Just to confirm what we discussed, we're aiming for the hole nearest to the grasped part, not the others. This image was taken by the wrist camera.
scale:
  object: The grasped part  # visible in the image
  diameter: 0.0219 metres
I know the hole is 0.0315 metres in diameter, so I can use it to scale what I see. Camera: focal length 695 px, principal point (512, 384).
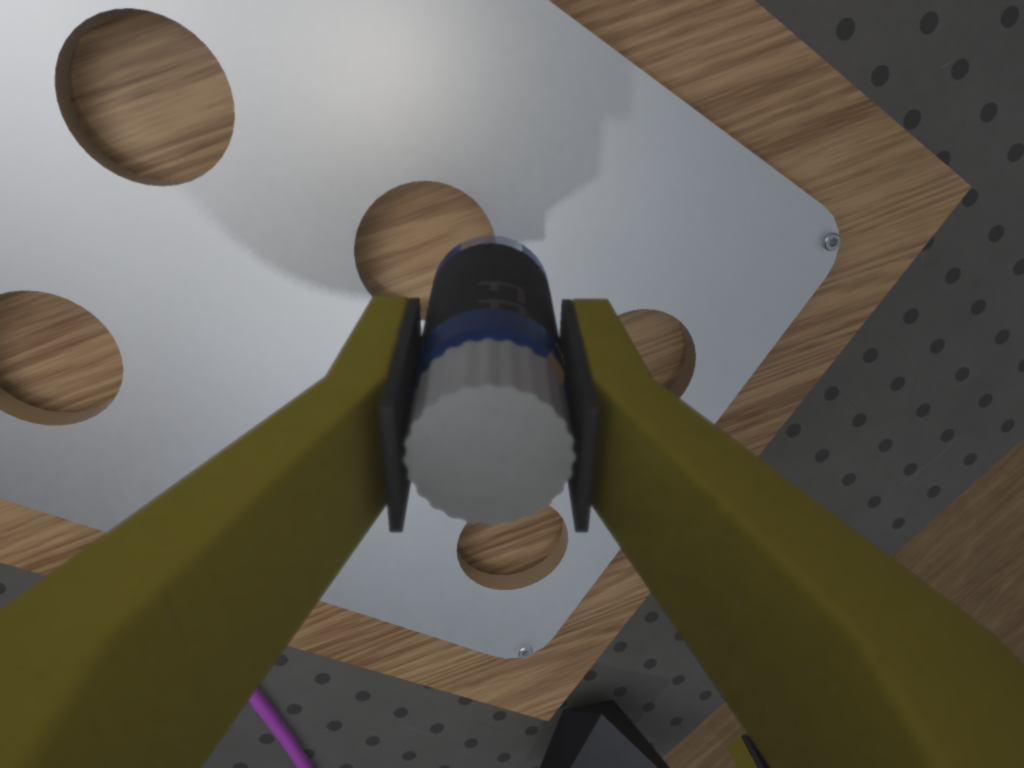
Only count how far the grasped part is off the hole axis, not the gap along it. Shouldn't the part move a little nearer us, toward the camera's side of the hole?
Yes

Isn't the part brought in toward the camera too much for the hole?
No

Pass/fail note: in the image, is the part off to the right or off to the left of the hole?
Off to the right

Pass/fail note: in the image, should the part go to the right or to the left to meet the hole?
To the left

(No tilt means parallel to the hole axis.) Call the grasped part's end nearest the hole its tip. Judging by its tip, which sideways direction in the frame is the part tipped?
Right
